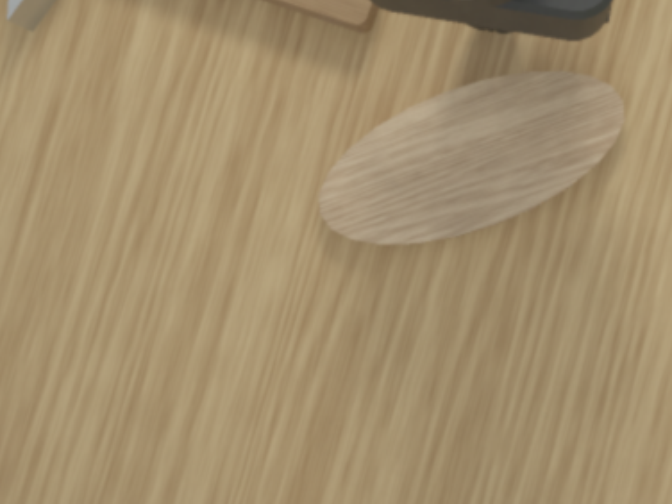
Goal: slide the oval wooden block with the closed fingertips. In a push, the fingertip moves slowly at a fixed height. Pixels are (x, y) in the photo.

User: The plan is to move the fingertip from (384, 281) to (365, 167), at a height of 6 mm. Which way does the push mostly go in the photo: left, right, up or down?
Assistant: up

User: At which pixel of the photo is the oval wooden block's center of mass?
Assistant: (472, 158)

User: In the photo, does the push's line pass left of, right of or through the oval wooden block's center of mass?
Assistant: Left of it

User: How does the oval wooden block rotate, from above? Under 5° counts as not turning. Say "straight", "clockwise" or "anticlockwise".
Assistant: clockwise
